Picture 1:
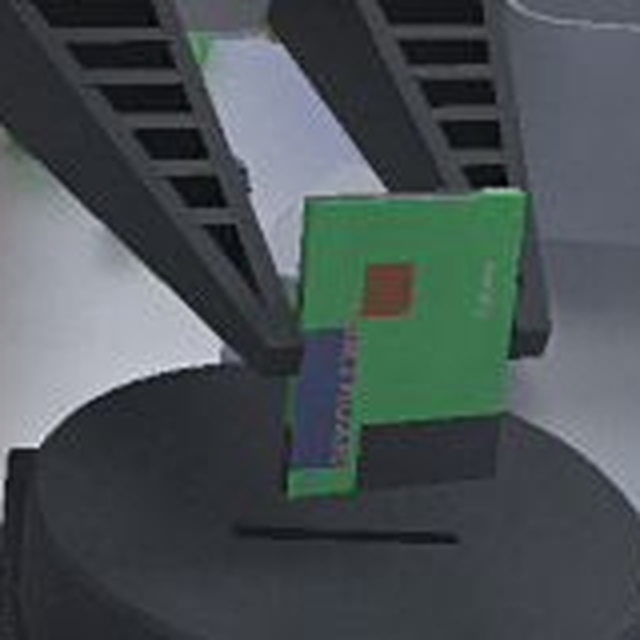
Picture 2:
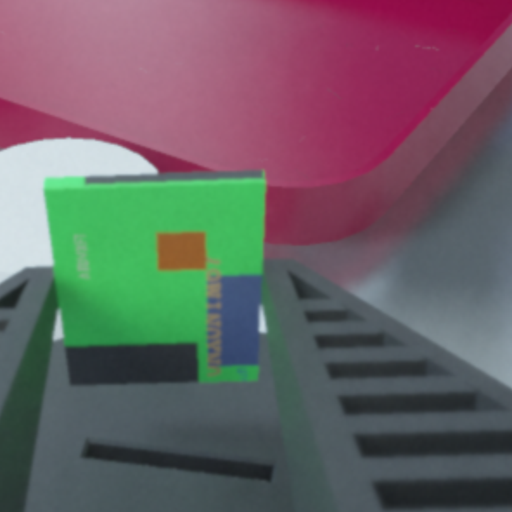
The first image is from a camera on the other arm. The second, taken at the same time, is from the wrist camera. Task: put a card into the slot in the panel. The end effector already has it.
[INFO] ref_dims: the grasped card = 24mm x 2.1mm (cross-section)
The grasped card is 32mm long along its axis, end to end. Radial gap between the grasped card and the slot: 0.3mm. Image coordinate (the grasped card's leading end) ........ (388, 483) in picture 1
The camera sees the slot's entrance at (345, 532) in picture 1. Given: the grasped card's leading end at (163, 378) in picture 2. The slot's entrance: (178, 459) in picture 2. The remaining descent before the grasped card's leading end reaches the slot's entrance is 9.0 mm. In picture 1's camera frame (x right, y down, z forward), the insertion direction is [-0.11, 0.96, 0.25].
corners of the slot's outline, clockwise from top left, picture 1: (232, 522), (451, 529), (457, 542), (236, 535)
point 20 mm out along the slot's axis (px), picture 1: (368, 364)
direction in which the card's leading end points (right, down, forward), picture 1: [-0.07, 0.98, 0.21]
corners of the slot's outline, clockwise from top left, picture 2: (89, 440), (274, 463), (271, 479), (84, 455)
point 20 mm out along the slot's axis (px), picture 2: (170, 345)
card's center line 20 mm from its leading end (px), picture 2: (157, 261)
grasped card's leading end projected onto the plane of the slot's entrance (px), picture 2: (167, 426)
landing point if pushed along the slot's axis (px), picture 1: (377, 559)
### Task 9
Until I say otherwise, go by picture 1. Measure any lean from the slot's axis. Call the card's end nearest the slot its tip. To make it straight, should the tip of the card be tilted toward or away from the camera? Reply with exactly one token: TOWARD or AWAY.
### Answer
AWAY
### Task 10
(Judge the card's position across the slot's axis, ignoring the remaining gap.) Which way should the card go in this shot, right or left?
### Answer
It should go left.
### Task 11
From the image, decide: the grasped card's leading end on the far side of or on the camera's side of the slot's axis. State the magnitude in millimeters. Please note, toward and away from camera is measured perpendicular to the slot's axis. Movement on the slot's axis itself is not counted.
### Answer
5 mm to the camera's side
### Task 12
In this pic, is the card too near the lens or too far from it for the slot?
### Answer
Too near
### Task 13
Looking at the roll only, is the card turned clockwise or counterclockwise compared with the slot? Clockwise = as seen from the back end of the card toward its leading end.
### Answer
counterclockwise
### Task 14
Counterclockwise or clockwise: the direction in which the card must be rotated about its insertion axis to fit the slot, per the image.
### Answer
clockwise
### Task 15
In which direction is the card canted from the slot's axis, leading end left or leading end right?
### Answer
right
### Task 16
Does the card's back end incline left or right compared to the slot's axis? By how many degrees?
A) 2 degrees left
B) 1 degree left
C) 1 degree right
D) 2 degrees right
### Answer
A
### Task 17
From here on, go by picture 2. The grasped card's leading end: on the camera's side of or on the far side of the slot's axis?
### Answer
far side
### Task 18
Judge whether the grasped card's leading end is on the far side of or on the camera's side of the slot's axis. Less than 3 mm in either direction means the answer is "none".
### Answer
far side
